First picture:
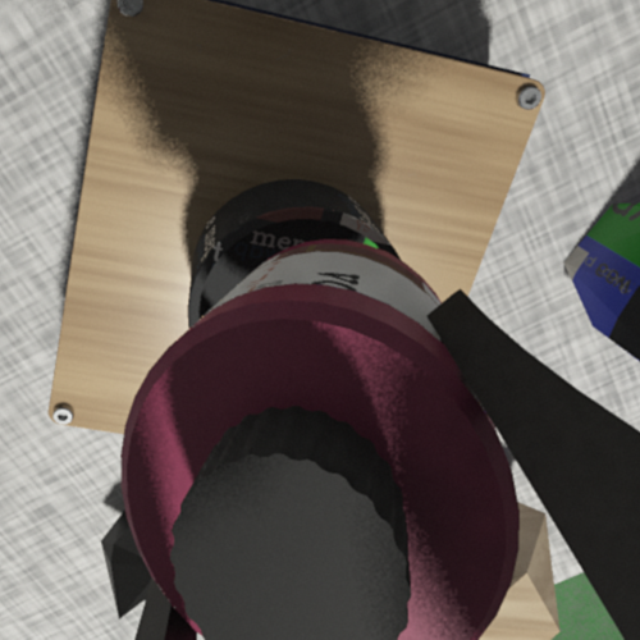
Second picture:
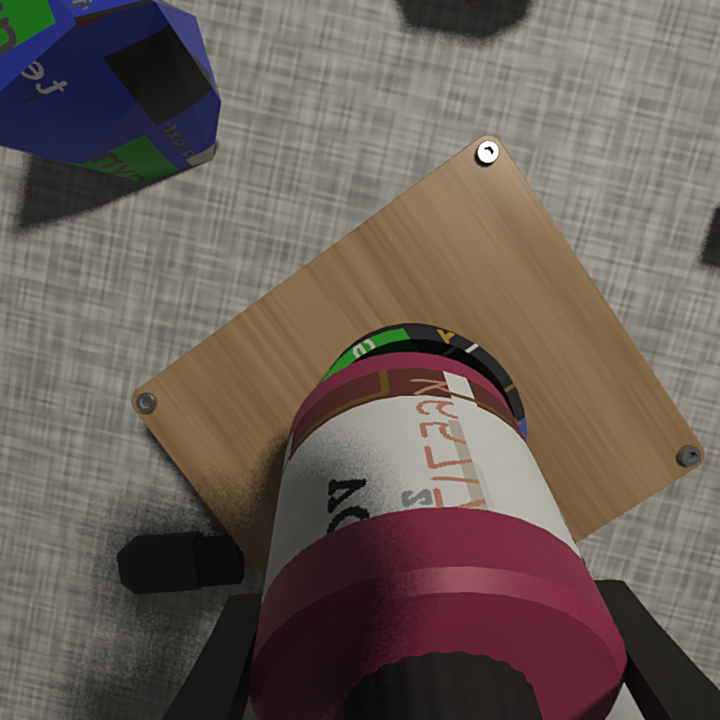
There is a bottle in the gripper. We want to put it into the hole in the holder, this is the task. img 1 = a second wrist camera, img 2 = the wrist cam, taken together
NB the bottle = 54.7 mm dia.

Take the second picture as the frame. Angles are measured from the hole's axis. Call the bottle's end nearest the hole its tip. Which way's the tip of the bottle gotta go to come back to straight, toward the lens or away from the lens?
Away
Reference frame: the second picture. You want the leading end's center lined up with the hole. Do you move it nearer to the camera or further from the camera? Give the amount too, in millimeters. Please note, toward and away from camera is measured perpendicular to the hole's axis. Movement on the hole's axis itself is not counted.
3.9 mm further
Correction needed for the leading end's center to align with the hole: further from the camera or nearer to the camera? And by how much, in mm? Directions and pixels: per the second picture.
3.9 mm further
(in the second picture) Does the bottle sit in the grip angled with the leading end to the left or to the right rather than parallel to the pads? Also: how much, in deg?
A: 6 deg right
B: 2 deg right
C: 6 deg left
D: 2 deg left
D
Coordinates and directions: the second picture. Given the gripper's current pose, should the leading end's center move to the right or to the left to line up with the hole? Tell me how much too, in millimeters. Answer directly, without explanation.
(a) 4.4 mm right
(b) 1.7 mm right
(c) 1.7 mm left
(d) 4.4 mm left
a
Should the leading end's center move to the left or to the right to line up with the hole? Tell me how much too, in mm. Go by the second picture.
4.4 mm right
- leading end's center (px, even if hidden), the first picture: (336, 351)
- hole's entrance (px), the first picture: (300, 313)
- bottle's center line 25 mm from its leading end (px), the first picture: (325, 396)
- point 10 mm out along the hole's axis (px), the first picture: (306, 334)
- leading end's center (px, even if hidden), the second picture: (400, 447)
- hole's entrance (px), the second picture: (416, 437)
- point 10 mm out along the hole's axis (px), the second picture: (418, 447)
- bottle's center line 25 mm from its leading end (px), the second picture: (412, 525)
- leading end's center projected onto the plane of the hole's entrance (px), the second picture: (397, 427)
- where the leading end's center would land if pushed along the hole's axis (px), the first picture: (321, 309)
